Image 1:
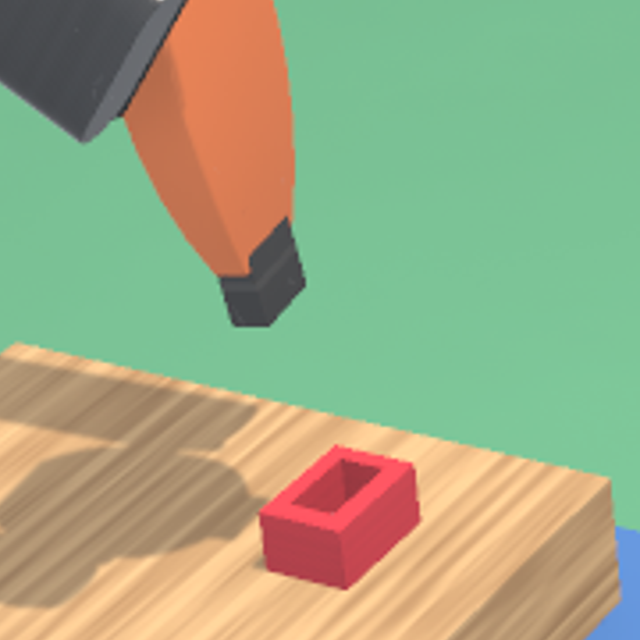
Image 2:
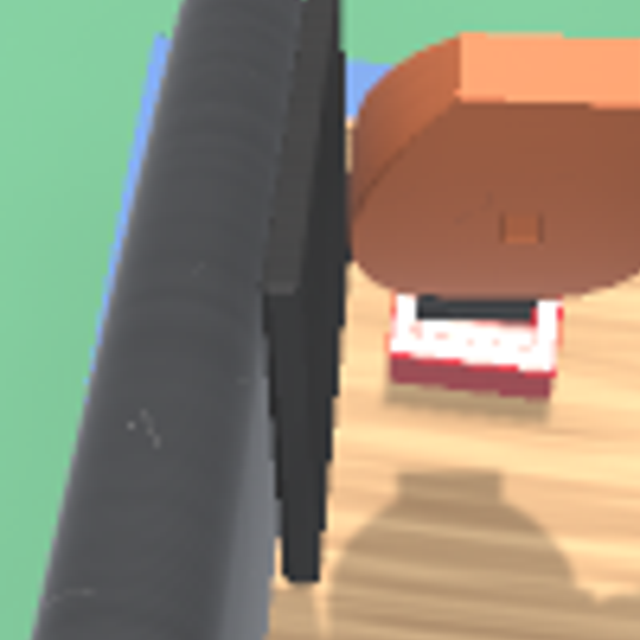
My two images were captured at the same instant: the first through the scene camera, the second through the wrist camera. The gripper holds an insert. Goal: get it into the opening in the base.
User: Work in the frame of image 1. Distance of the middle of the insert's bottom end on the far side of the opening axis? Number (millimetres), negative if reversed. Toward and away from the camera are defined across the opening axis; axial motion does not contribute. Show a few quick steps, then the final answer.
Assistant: Image 1: tip at [270, 306], opening at [336, 484]
Image 2: tip at [471, 294], opening at [477, 309]
Let g be the gap along the axis, d the offset away from image 1's camera, and s the offset to the right in image 1
s ≈ -4.7 mm
In image 1 it looks 20.4 mm out along the axis: 0.86 g + 0.52 d = 20.4
In image 2 it looks -0.6 mm across the axis (right is positive): -0.81 d - 0.58 s = -0.6
Solving: g = 21.2 mm, d = 4.1 mm
=> 4.1
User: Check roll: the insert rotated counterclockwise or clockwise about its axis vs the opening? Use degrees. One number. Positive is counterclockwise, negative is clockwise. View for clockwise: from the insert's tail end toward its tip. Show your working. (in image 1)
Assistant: Across its tip, its midline runs from [252, 305] to [287, 306]
Matched to the opening, that would run from [254, 304] to [286, 308]
So it's rolled about 6° counterclockwise
=> 6
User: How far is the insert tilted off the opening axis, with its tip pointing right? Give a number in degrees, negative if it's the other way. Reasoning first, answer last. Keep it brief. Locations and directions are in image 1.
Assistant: Tip at [270, 306]
30 mm back along its center line: [201, 65]
If it were straight, that would be at [237, 60]
The difference has a component of 36.7 px left
At about 9.56 px/mm, that's 36.7 / 9.56 = 3.8 mm
Its tail end leans asin(3.8 / 30) = 7° that way, so its tip points right
=> 7
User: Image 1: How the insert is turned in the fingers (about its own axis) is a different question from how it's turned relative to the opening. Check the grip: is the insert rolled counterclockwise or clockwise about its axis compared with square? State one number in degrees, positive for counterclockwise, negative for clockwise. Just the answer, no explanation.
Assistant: -1
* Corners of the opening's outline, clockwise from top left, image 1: [288, 502], [340, 456], [384, 467], [332, 513]
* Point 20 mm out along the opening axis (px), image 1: [316, 329]
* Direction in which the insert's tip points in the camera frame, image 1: [0.16, 0.87, 0.47]
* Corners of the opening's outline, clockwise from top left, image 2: [423, 272], [538, 285], [531, 346], [415, 332]
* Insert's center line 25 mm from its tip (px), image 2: [499, 217]
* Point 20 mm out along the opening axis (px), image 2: [484, 230]
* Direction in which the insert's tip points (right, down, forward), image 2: [-0.10, 0.41, 0.90]
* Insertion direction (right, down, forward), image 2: [-0.04, 0.52, 0.85]
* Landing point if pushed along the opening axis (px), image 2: [465, 373]
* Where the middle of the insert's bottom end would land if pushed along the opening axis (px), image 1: [292, 472]
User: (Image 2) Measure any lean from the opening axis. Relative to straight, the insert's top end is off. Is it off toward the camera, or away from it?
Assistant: toward
